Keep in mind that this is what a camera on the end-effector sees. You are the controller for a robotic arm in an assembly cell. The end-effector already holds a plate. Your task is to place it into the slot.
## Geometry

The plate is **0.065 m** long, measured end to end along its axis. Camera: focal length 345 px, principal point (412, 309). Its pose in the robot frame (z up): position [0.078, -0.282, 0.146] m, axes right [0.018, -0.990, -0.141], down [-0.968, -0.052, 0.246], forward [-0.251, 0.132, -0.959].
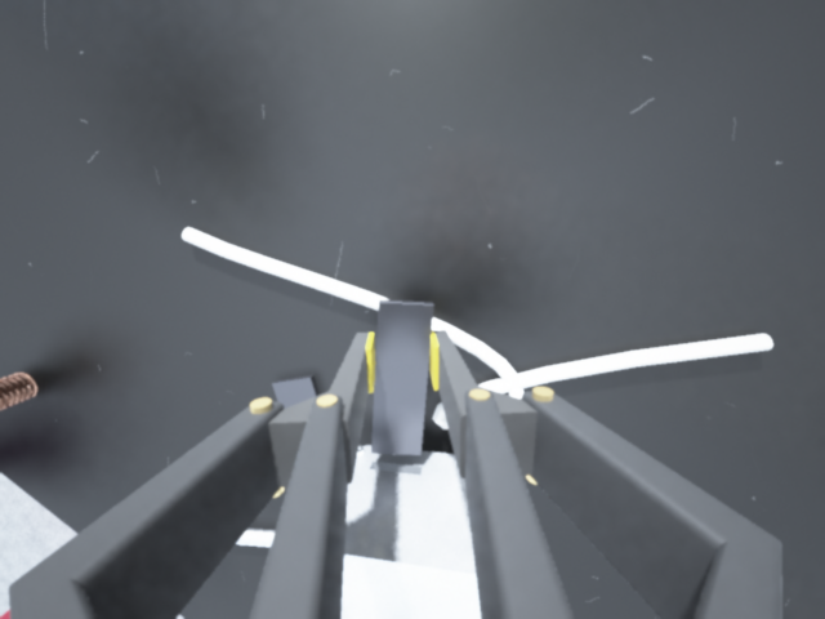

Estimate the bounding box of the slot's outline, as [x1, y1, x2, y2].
[369, 461, 422, 475]
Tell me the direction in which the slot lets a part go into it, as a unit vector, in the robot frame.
[-1.00, 0.00, 0.00]
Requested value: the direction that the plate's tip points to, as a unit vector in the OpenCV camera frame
[-0.07, 0.97, 0.24]
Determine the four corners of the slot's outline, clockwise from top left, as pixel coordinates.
(372, 461), (422, 466), (420, 475), (369, 469)
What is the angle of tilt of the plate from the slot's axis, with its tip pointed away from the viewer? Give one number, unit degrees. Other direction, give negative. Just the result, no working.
0
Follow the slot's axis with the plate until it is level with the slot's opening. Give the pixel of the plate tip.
(396, 467)
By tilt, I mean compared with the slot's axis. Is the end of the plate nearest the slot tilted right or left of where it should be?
left
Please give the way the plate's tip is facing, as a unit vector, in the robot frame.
[-1.00, 0.05, 0.02]
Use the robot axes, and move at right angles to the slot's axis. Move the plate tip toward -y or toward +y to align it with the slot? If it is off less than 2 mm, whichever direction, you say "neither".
neither
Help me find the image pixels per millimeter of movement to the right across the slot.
2.4
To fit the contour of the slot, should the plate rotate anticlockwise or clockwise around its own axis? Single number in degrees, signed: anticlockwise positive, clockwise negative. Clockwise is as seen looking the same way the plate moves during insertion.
-10
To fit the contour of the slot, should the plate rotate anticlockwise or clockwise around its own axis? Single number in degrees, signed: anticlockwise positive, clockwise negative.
-10
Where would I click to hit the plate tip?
(396, 451)
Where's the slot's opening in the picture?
(396, 468)
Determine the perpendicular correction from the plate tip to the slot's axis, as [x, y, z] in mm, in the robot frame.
[0.0, 0.0, 0.0]
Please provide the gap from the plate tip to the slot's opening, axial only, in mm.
8.0
